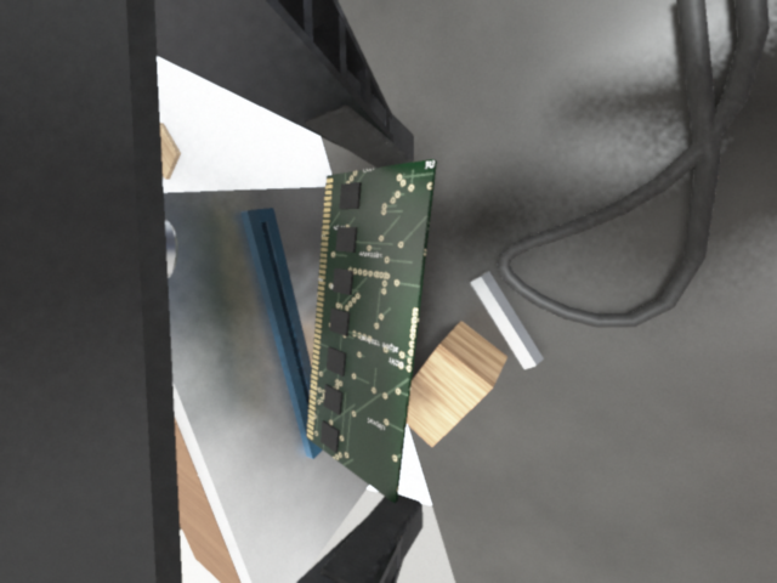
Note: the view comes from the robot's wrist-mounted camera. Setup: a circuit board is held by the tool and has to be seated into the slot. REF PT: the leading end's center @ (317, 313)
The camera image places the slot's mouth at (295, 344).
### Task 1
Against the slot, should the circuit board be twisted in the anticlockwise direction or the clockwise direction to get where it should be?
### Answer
anticlockwise

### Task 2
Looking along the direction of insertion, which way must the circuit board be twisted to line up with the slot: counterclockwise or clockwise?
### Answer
counterclockwise

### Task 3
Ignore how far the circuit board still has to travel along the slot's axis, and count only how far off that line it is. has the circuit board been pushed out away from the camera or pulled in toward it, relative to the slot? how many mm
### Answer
pulled in toward the camera, 6.4 mm

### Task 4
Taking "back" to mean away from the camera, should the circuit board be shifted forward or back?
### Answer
back

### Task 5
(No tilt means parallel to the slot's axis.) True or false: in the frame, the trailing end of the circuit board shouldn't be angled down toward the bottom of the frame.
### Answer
True

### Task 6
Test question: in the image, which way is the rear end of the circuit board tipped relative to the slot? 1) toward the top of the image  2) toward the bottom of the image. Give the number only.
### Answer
2

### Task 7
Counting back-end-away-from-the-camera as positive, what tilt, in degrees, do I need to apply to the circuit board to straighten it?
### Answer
6 degrees

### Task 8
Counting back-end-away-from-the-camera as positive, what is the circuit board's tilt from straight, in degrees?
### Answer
-6 degrees

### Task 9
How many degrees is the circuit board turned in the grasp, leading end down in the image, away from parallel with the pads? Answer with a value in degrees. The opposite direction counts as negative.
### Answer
-9

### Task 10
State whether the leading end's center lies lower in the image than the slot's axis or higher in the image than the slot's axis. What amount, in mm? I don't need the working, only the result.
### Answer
higher, 13.2 mm

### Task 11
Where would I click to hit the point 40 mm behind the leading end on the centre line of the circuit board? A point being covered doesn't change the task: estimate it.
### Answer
(399, 338)

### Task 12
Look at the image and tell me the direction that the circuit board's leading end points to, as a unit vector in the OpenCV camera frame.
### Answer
[-0.76, -0.16, 0.63]

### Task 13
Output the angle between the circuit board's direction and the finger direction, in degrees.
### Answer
79°

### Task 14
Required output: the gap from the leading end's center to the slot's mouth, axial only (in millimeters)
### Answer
16.5 mm

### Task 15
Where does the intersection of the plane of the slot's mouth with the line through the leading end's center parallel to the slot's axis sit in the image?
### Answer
(288, 310)
